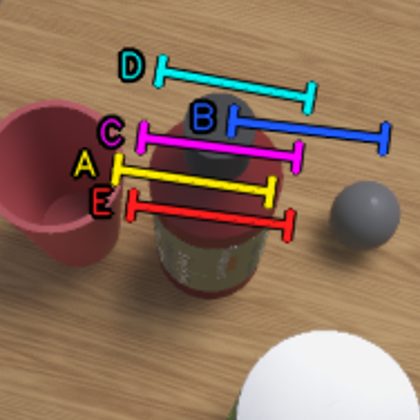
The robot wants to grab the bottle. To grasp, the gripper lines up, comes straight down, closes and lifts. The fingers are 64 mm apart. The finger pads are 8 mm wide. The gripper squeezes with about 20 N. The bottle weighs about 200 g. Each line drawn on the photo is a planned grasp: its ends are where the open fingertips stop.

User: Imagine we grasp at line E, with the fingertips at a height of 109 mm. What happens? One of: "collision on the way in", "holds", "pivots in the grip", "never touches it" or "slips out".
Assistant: never touches it
